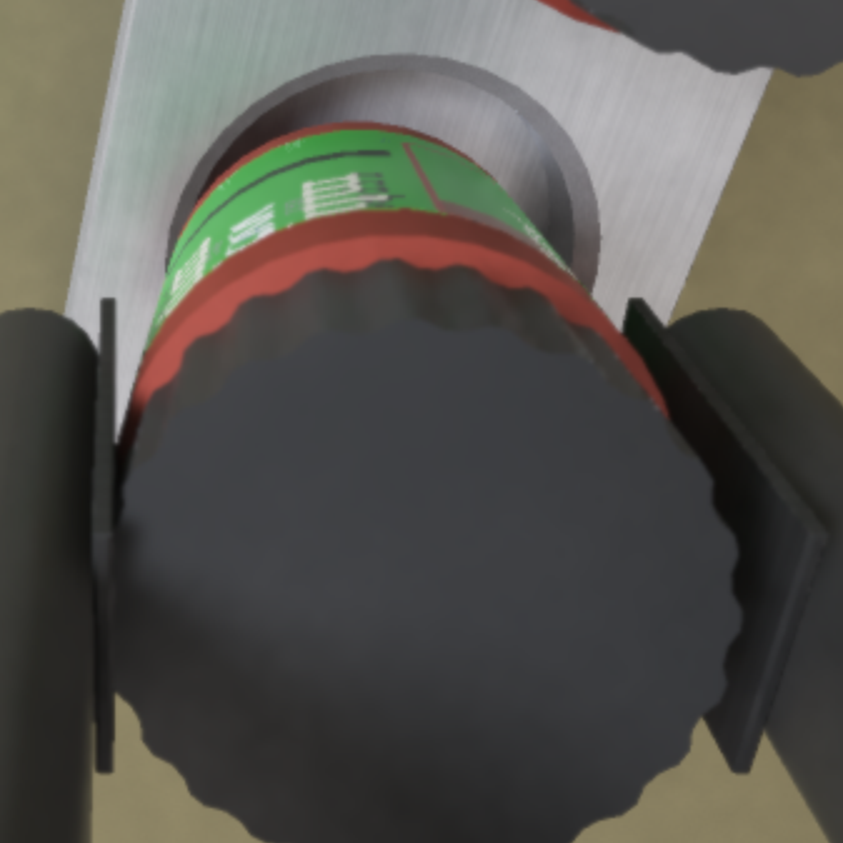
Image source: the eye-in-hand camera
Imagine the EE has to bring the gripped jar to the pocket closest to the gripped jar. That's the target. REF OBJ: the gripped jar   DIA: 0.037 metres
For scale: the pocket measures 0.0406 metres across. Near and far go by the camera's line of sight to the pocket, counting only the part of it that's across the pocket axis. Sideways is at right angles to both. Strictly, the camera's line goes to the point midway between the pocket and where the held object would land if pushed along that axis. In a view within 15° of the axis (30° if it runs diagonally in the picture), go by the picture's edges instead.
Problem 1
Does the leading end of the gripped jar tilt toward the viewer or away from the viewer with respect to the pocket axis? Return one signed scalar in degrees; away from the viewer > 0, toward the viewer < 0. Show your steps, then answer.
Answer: If it were straight, the gripped jar would be seen about 26° from end-on
It's seen about 17° from end-on
Its back end leans 26 - 17 = 9° toward the viewer, so its leading end points away from the viewer
=> 9
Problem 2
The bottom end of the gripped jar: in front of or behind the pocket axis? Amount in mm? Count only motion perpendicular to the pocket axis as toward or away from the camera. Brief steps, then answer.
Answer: Leading end at (349,299), pocket at (381,268)
Gap along the axis ≈ 2.9 mm
Pushed straight in, it lands at (344,288)
Its miss has a component of 3.8 px away from the viewer
Scale that way ≈ 8.77 px/mm
Offset = 3.8 / 8.77 = 0.4 mm
=> Behind, 0.4 mm
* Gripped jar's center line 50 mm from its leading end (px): (392,531)
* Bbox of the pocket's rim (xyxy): [185, 75, 580, 438]
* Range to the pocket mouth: 13.1 cm
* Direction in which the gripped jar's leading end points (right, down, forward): [0.11, -0.30, 0.95]
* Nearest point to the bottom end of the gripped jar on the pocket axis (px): (386,279)
